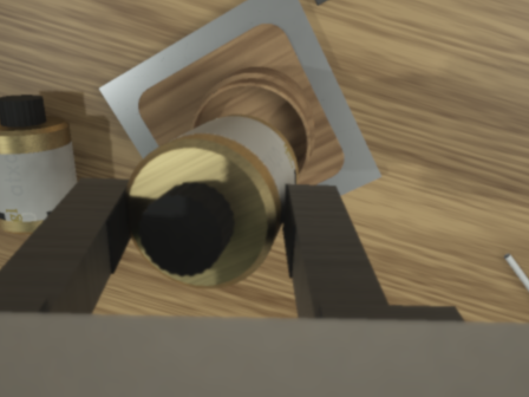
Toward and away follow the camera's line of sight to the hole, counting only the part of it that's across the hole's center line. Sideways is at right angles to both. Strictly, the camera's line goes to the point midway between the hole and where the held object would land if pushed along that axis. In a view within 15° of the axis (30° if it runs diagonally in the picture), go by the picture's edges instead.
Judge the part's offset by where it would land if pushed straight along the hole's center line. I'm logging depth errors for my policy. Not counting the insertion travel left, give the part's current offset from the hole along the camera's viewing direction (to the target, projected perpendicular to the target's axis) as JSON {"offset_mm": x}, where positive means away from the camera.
{"offset_mm": 2}
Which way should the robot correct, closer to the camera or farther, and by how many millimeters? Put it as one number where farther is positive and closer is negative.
-2 mm
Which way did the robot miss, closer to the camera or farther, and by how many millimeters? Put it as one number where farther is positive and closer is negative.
+2 mm
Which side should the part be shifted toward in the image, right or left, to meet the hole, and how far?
Left, 1 mm
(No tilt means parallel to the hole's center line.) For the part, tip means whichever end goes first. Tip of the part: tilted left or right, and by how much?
Right by 7°
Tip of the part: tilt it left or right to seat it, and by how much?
Left by 7°
